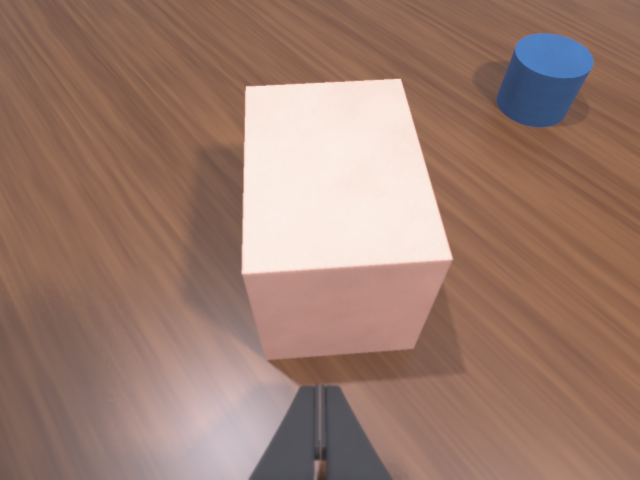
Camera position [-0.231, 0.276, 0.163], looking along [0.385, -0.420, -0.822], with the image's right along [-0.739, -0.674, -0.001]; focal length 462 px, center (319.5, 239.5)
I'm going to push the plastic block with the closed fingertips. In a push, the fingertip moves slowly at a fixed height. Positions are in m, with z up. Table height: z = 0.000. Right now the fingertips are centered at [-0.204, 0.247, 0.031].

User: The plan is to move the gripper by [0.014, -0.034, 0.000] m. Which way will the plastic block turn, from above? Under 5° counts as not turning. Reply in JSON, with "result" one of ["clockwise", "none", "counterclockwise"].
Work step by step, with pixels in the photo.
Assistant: The push goes from [319, 391] to [358, 284].
In the photo, it goes mostly up.
The center of mass is at [332, 221].
The push's line passes right of the center of mass.
Pushing up, right of the center of mass, turns it counterclockwise.
Answer: {"result": "counterclockwise"}

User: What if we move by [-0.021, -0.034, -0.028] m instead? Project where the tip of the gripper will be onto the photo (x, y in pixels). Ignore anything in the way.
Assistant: [430, 384]
